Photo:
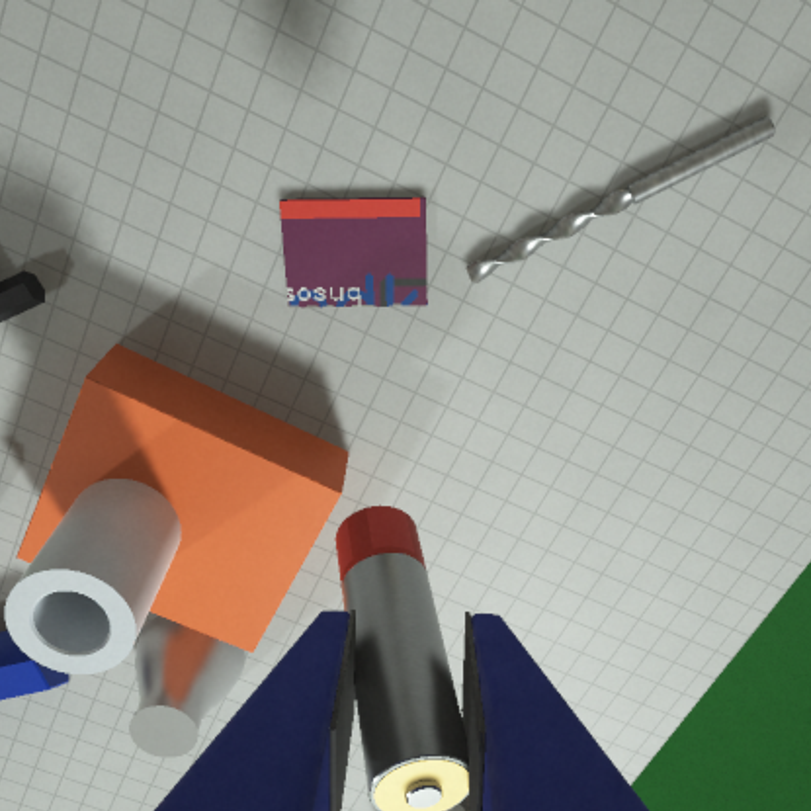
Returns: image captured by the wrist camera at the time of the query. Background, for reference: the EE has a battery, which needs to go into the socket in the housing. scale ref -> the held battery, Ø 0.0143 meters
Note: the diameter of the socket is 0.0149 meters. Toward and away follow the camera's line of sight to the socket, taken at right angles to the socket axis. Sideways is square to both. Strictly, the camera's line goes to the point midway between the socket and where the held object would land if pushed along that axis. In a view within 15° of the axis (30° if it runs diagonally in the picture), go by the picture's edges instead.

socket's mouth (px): (70, 623)
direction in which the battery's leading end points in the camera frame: [-0.17, -0.61, 0.78]
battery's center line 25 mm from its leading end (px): (396, 644)
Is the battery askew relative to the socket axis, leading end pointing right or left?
left
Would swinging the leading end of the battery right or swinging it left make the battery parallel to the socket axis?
right
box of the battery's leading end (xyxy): [335, 504, 416, 565]
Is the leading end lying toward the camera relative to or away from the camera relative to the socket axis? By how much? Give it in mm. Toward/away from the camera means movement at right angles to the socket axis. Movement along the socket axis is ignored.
toward, 47 mm
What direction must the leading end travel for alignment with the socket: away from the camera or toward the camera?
away
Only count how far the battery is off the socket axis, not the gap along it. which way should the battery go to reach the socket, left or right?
left
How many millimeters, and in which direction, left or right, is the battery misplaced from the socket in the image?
47 mm, right
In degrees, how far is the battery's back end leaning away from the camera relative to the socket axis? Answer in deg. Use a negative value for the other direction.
7
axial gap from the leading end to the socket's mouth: 10 mm
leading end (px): (376, 535)
